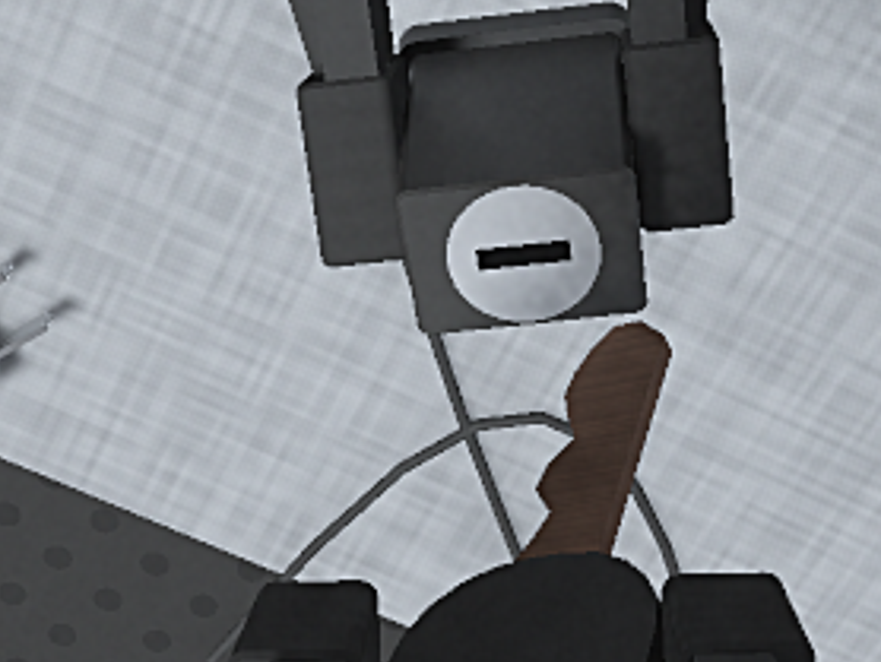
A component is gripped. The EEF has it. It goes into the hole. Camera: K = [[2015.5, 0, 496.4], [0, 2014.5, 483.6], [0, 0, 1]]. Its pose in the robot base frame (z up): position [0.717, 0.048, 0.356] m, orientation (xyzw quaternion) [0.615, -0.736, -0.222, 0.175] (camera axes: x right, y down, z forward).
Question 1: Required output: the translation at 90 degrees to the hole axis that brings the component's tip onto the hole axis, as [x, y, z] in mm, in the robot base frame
[3.8, 9.3, 0.2]
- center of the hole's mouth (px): (523, 255)
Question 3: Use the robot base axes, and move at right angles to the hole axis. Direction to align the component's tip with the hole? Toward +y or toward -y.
+y
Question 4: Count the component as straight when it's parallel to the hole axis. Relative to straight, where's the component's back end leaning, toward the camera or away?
It's leaning away from the camera.
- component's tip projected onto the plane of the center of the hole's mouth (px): (626, 273)
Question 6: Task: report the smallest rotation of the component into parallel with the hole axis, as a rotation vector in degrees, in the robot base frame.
[15, 6, 1]
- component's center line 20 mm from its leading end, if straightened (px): (643, 456)
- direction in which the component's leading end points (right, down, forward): [0.25, -0.67, 0.69]
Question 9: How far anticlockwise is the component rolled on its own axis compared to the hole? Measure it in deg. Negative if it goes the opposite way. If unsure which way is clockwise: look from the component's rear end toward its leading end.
17
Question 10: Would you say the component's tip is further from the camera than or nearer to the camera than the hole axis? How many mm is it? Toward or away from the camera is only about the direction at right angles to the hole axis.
3 mm further
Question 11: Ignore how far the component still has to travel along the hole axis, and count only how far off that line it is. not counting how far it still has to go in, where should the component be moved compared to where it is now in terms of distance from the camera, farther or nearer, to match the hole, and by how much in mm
nearer, 3 mm
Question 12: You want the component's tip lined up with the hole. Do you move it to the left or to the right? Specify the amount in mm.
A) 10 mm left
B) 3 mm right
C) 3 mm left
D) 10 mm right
A
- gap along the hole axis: 10 mm
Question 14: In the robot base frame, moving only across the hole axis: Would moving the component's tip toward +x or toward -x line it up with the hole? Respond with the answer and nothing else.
+x
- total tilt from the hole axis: 16 degrees
